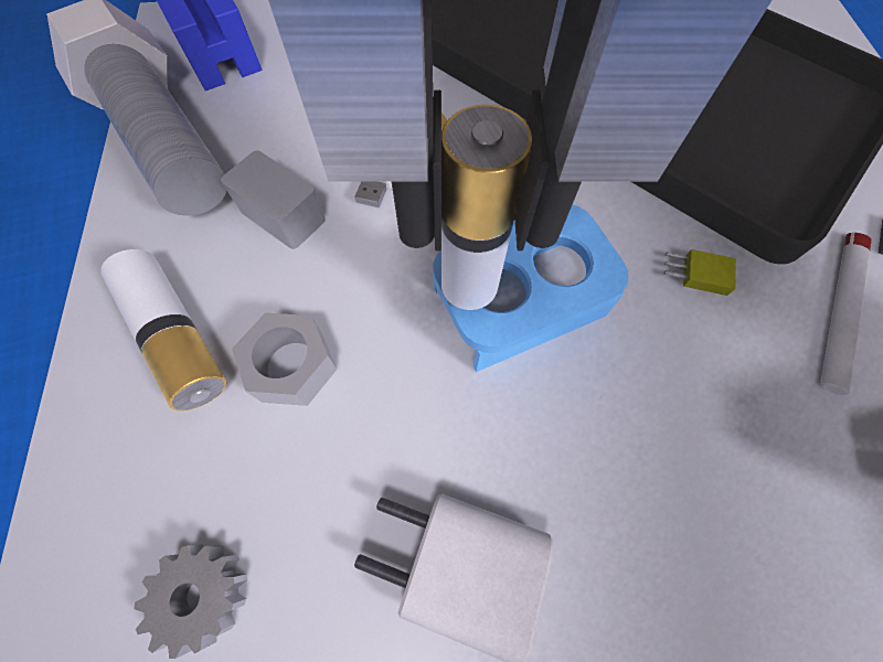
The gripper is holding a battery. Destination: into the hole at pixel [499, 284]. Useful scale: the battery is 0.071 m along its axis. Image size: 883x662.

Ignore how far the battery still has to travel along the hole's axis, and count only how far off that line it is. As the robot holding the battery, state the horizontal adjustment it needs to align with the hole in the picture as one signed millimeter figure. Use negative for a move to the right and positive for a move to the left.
-11.1 mm
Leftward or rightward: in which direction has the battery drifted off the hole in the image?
Leftward
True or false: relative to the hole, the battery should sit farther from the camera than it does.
True
